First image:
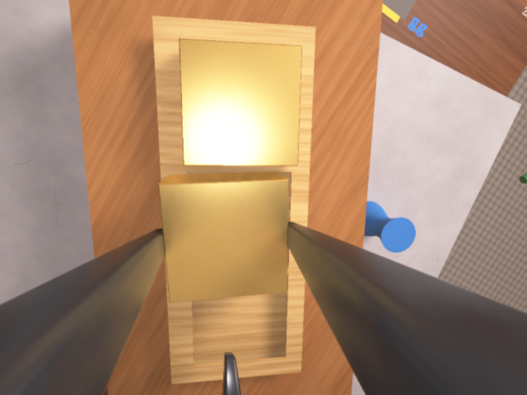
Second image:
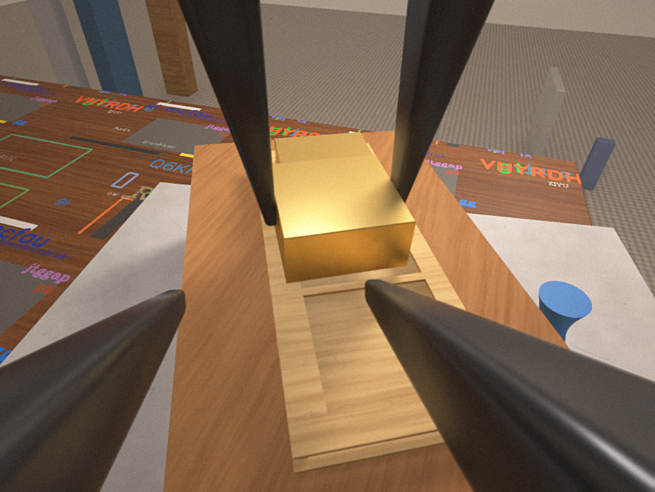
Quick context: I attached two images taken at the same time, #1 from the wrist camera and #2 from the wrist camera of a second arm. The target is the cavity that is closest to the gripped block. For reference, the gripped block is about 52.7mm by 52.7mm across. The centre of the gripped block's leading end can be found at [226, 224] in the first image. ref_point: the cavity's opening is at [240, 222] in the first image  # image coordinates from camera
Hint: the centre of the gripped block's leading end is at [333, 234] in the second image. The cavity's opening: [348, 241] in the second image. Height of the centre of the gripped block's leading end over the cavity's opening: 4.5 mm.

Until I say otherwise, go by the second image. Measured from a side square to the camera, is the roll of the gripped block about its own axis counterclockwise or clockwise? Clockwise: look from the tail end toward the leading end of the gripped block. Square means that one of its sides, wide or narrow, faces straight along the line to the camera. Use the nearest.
Counterclockwise
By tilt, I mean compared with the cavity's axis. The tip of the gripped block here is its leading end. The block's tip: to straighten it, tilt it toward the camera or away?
Toward, by 2°.
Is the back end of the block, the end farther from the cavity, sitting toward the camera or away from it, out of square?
Toward the camera
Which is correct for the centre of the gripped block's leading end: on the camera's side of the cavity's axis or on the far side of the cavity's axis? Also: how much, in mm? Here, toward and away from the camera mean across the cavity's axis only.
Camera's side, 1.4 mm
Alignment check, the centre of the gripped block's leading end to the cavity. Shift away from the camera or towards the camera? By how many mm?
Away, 1.4 mm
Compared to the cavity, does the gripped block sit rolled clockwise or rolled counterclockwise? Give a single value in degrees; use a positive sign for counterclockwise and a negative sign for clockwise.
2
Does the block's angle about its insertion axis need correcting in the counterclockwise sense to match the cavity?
No.
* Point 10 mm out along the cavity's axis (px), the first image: [241, 227]
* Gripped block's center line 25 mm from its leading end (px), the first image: [227, 242]
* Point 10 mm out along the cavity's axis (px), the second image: [349, 224]
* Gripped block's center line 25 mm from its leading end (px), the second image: [335, 190]
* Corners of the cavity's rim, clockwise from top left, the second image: [286, 214], [385, 204], [421, 272], [301, 288]
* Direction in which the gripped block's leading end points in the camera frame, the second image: [-0.03, 0.74, 0.67]
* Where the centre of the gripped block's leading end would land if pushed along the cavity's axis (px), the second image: [333, 242]
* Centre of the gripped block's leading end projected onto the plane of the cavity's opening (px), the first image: [226, 221]
